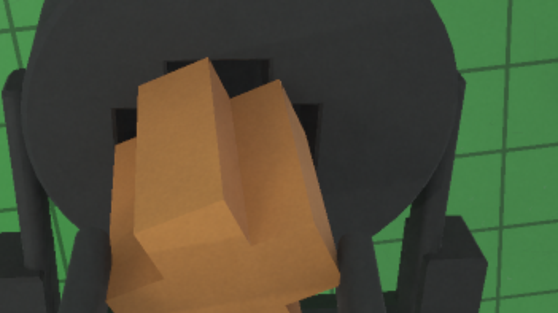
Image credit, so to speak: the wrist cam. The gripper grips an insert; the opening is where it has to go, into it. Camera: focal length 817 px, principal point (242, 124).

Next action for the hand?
Turn the insert 24° clockwise, as seen from its back end. Move the insert 2.7 mm further from the camera. Then slide it straight in.
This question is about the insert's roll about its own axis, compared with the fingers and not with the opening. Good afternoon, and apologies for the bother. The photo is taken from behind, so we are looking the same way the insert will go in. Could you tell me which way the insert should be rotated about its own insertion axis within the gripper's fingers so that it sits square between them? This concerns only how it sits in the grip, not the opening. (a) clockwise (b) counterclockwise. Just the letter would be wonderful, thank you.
a
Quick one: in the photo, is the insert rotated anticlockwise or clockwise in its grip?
It's rotated anticlockwise in its grip.
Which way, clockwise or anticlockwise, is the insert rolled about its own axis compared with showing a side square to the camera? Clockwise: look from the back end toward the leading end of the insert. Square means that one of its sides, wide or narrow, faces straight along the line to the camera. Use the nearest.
Anticlockwise
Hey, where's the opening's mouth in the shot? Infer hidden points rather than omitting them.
(218, 148)
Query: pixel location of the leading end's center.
(211, 139)
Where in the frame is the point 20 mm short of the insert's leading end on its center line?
(216, 198)
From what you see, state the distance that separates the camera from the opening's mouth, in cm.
18.1 cm
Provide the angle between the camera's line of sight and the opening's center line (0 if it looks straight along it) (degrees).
37
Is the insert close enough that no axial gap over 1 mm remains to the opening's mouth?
Yes
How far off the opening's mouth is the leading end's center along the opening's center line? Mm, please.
0.3 mm
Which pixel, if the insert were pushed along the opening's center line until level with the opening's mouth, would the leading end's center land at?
(211, 139)
